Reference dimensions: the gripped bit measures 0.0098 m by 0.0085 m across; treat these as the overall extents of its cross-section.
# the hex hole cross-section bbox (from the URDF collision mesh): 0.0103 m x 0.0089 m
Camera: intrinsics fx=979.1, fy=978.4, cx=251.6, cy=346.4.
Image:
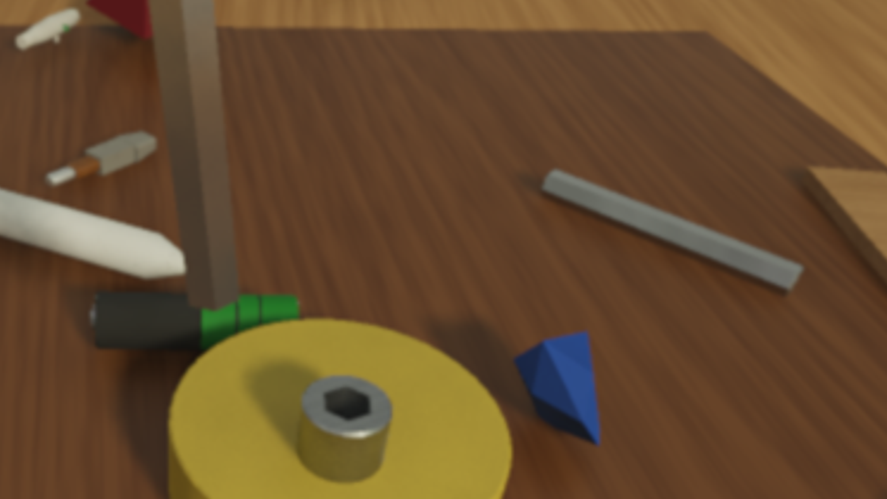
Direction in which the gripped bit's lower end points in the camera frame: [0.06, 0.75, 0.66]
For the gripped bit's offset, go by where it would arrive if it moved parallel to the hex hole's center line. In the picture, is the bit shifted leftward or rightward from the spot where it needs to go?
It's shifted leftward.
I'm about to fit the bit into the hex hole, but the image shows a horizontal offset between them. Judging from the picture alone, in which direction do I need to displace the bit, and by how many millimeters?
Right, 25.9 mm.
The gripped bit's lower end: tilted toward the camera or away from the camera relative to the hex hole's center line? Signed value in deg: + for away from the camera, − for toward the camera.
4
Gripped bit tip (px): (213, 296)
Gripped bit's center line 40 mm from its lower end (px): (188, 76)
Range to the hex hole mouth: 18.8 cm
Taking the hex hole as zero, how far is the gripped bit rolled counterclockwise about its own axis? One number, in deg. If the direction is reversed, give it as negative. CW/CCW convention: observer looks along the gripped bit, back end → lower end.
9
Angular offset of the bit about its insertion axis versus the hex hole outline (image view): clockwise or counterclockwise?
counterclockwise
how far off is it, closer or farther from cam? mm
closer, 6.7 mm
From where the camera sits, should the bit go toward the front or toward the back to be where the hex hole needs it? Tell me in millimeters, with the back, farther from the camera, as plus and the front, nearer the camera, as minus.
+6.7 mm
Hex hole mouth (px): (347, 403)
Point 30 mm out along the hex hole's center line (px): (368, 272)
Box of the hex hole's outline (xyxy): [323, 386, 371, 420]
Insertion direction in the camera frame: [-0.06, 0.79, 0.62]
